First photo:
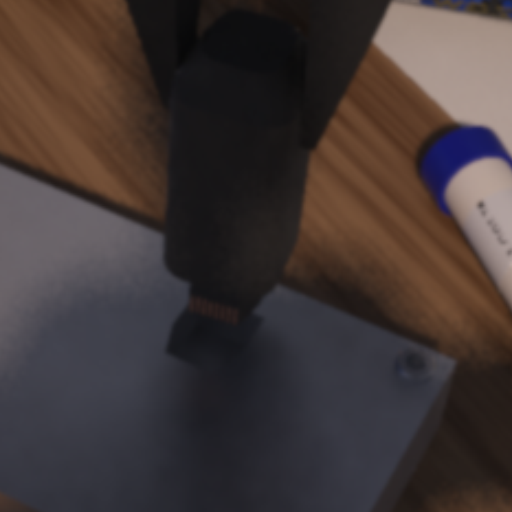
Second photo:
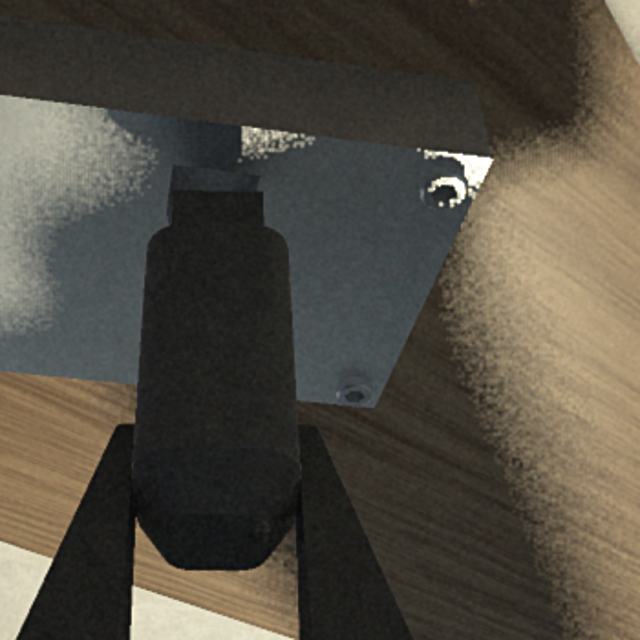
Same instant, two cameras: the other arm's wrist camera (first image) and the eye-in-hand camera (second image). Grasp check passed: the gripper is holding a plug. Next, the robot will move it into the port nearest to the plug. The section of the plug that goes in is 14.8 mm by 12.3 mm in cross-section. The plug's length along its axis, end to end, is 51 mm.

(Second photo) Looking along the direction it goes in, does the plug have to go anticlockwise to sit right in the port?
No
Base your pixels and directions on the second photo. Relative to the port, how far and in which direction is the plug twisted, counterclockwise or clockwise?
It's twisted 8° counterclockwise.
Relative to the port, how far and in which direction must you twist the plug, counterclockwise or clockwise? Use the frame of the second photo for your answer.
Twist it 8° clockwise.
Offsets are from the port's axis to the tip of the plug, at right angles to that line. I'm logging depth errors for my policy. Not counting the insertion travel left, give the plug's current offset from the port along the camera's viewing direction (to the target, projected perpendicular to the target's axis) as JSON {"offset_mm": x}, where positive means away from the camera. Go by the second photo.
{"offset_mm": -3.6}
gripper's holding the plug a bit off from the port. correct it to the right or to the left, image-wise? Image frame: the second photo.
to the left
